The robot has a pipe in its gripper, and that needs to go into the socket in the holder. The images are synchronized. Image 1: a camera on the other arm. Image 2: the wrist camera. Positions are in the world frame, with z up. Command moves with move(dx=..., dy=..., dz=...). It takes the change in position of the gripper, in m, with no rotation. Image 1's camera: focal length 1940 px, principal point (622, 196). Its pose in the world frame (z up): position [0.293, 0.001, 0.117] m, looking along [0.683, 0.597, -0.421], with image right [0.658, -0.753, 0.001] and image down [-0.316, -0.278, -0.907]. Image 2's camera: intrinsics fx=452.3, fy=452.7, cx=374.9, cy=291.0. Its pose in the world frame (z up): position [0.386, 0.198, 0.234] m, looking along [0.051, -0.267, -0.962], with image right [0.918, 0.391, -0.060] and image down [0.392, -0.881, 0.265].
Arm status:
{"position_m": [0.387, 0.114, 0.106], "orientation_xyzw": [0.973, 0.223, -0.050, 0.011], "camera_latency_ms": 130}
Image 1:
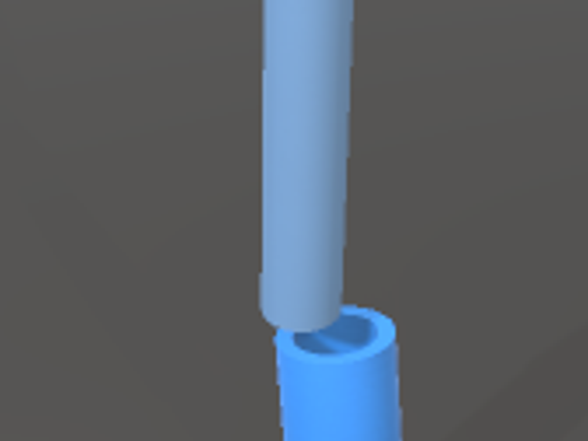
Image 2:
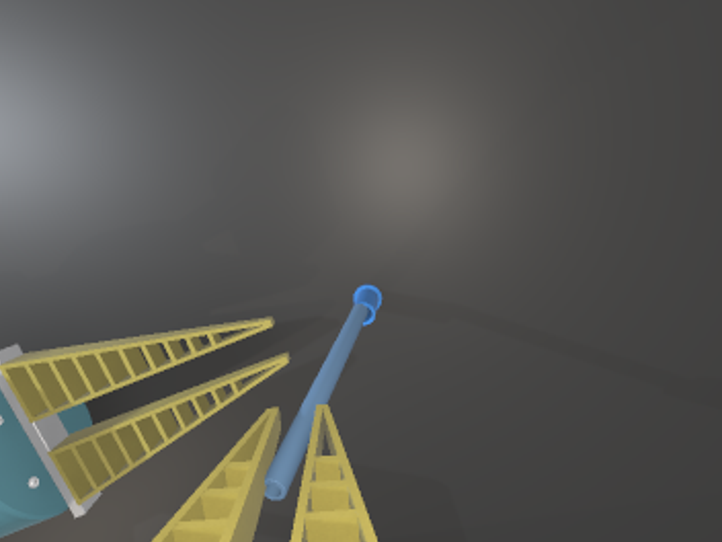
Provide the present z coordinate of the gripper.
0.106 m

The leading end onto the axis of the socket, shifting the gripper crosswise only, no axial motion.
move(dx=0.002, dy=-0.002, dz=0.000)
